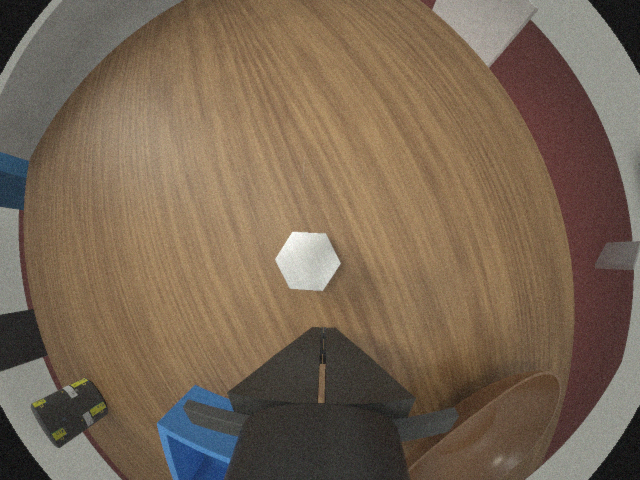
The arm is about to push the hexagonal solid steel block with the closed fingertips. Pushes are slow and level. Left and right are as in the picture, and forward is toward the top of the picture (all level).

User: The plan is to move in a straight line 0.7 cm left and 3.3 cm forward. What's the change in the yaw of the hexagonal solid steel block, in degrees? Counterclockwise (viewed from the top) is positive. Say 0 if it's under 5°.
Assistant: 0
